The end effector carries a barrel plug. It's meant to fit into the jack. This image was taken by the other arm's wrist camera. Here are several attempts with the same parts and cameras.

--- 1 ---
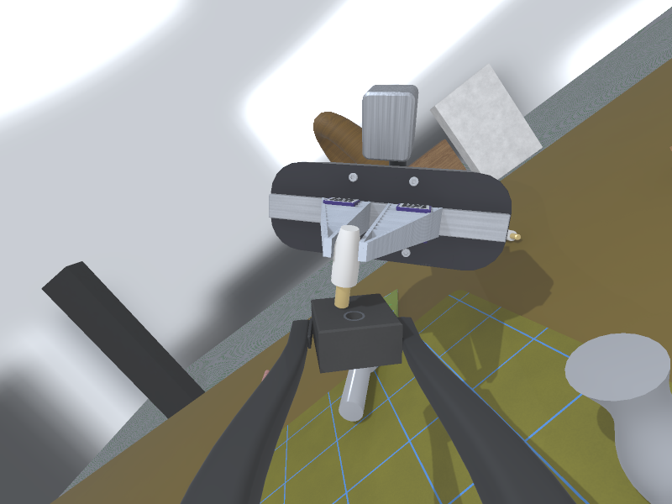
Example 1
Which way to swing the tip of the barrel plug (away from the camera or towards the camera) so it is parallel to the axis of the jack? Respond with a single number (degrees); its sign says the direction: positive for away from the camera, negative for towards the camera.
-8

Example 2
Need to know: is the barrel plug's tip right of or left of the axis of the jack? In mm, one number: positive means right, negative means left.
-4.7

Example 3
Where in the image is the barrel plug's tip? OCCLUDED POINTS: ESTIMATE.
(341, 306)

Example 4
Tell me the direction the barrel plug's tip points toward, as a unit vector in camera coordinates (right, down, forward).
[-0.09, 0.91, 0.40]

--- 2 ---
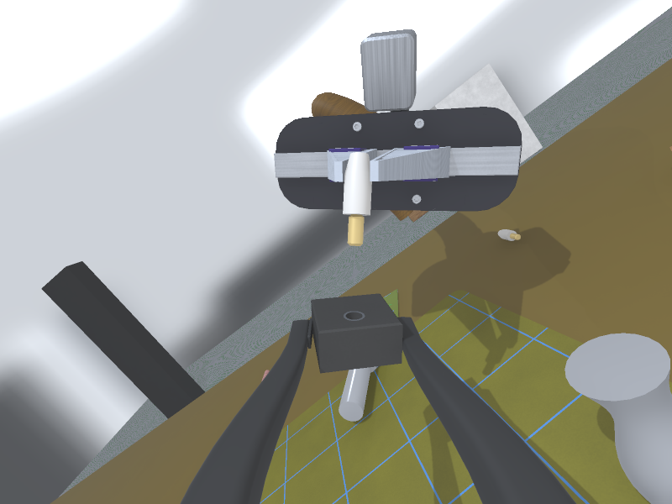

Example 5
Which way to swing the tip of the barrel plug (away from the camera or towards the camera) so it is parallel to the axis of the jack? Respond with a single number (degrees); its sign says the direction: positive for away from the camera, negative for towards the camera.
+13

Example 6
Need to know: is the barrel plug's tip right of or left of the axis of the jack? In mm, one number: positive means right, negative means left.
+0.7

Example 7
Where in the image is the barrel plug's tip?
(355, 245)

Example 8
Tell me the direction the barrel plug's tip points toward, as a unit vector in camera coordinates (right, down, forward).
[-0.04, 1.00, 0.05]

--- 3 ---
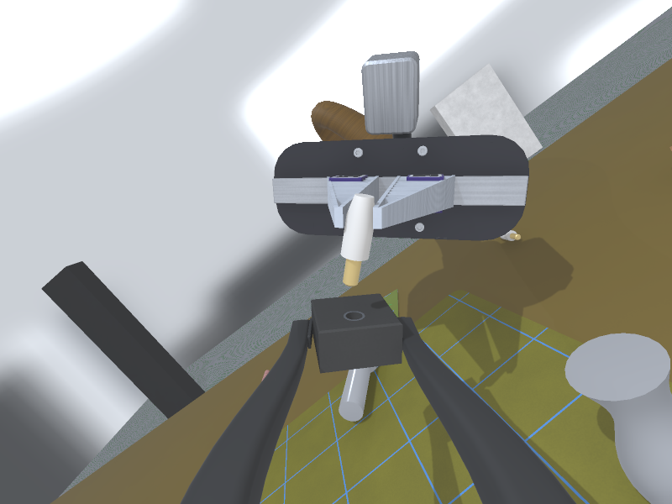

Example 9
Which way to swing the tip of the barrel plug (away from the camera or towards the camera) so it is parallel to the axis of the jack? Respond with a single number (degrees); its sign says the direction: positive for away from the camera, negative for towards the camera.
-3

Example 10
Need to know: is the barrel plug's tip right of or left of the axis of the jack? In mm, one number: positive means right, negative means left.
-1.3

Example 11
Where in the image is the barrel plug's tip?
(350, 284)

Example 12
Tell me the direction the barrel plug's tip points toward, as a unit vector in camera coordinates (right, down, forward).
[-0.13, 0.93, 0.33]

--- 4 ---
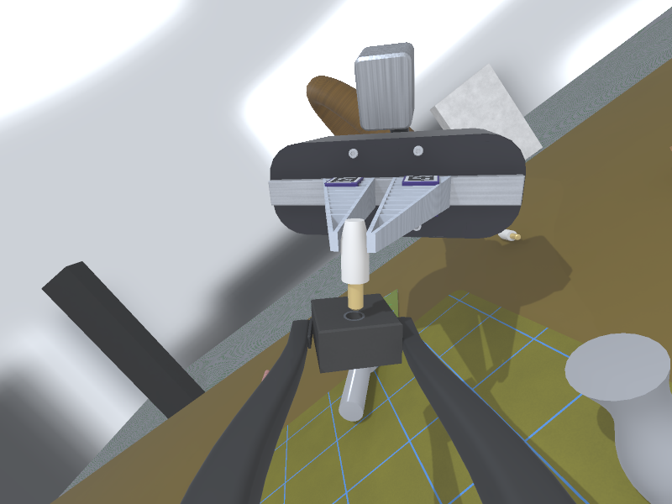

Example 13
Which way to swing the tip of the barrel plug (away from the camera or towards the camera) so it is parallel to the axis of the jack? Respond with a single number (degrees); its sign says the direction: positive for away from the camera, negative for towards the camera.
0

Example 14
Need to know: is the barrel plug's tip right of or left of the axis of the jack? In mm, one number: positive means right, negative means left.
+0.6

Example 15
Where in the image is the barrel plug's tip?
(355, 308)

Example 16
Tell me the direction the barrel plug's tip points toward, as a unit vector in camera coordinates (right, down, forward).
[0.03, 0.96, 0.27]
